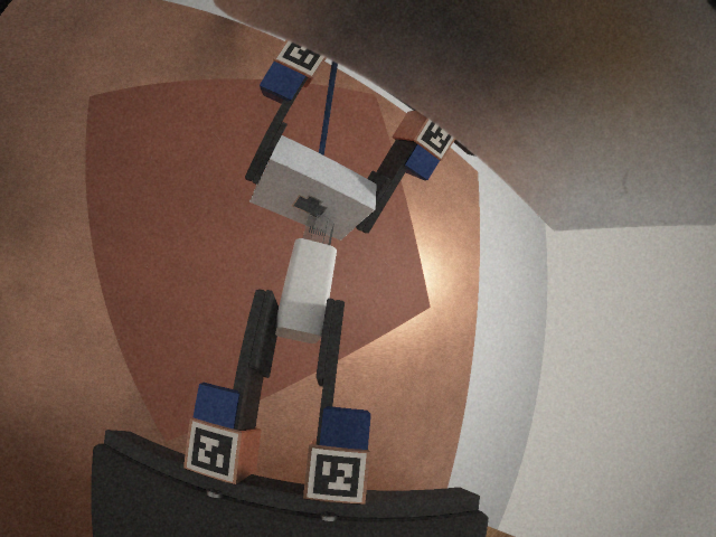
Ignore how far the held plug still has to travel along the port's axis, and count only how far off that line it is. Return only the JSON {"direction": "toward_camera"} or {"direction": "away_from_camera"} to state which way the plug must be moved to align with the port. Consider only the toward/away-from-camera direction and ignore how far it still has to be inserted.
{"direction": "toward_camera"}
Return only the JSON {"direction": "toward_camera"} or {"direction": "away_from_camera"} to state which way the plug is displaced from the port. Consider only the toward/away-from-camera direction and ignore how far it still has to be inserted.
{"direction": "away_from_camera"}
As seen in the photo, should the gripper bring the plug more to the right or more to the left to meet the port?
It should bring it more to the left.
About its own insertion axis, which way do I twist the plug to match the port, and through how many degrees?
Clockwise, through 14.6 degrees.
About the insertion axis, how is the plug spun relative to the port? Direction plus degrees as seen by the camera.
CCW 14.6°
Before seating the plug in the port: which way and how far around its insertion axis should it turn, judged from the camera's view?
clockwise 14.6°
